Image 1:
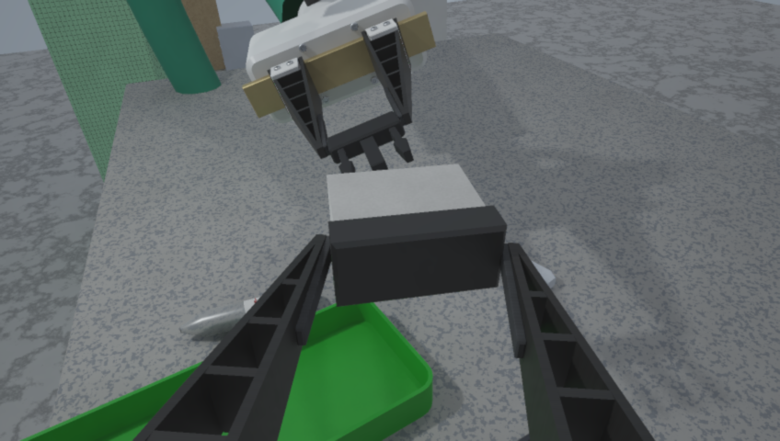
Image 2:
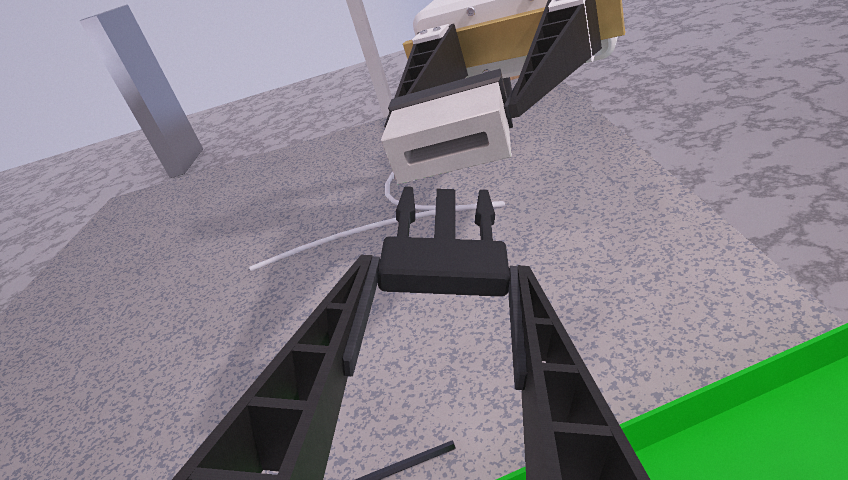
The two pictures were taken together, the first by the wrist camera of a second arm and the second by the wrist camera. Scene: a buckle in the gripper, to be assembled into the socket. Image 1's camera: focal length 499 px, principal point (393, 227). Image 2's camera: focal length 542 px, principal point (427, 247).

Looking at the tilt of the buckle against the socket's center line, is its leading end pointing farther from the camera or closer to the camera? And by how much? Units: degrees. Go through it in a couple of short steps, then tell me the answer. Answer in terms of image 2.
Leading end at (445, 194)
30 mm back along its center line: (444, 251)
If it were straight, that would be at (439, 247)
The difference has a component of 3.5 px farther from the camera
At about 2.94 px/mm, that's 3.5 / 2.94 = 1.2 mm
Its tail end leans asin(1.2 / 30) = 2° that way, so its leading end points closer to the camera
Final answer: 2° closer

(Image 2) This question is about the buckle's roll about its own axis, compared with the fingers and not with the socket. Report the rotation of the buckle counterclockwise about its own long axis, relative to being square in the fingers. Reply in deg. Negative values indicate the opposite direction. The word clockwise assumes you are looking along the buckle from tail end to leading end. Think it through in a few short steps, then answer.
Across its leading end, its midline runs from (403, 193) to (487, 196)
Square in the fingers, that would run from (403, 193) to (487, 196)
So it's rolled about 0°
Final answer: 0

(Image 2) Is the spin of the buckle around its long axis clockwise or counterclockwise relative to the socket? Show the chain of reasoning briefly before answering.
Across its leading end, its midline runs from (403, 193) to (487, 196)
Matched to the socket, that would run from (406, 204) to (486, 184)
So it's rolled about 19° clockwise
Final answer: clockwise

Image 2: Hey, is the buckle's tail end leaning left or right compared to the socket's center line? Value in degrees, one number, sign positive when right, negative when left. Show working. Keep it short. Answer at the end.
Leading end at (445, 194)
30 mm back along its center line: (444, 251)
If it were straight, that would be at (439, 247)
The difference has a component of 5.5 px right
At about 3.59 px/mm, that's 5.5 / 3.59 = 1.5 mm
Its tail end leans asin(1.5 / 30) = 3° that way, so its leading end points left
Final answer: 3

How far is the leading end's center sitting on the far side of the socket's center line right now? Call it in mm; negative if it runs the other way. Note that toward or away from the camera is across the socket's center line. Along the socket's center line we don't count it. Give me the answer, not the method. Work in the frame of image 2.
3.5

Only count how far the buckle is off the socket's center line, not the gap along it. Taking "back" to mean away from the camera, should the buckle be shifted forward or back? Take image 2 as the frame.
forward
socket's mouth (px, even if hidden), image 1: (393, 193)
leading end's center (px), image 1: (379, 168)
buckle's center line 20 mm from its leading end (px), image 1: (371, 150)
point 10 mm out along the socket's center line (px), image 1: (388, 179)
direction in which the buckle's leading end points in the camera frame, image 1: [0.21, 0.49, -0.85]
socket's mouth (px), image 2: (445, 149)
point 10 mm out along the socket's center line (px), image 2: (444, 161)
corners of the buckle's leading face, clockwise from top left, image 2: (403, 186), (488, 189), (487, 202), (403, 199)
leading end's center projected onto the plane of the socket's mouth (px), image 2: (450, 158)
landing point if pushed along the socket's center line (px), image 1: (392, 203)

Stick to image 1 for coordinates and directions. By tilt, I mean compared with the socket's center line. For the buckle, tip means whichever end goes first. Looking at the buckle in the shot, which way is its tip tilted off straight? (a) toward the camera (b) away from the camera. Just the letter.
a

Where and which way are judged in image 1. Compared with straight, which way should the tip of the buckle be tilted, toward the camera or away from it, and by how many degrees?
Away from the camera, 3°

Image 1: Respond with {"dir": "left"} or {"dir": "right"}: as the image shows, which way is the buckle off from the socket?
{"dir": "left"}
